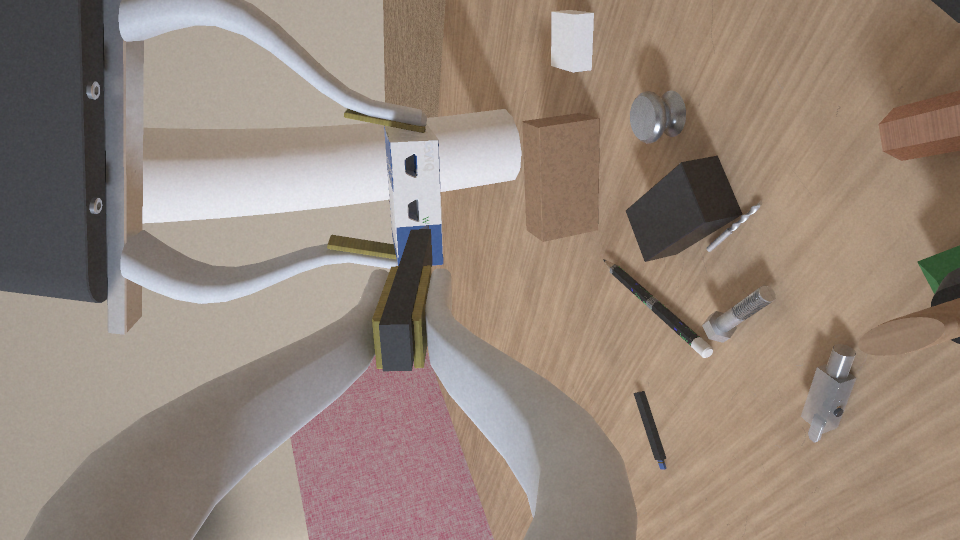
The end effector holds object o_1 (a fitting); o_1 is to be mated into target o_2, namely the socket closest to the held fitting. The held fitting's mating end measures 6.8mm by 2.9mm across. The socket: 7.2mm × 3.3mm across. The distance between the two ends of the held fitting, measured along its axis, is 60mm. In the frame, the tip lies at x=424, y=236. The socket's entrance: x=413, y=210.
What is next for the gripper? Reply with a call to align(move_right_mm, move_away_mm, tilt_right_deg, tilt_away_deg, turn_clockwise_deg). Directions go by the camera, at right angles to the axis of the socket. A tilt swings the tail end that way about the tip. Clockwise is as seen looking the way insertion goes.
align(-0.4, 1.7, 10, 4, 0)
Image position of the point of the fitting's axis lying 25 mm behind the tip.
x=415, y=271
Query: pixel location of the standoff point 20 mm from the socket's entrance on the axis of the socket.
x=420, y=230
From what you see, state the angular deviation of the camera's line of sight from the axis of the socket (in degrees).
17
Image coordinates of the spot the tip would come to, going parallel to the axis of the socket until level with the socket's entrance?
x=413, y=205
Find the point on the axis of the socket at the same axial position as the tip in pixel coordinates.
x=424, y=242
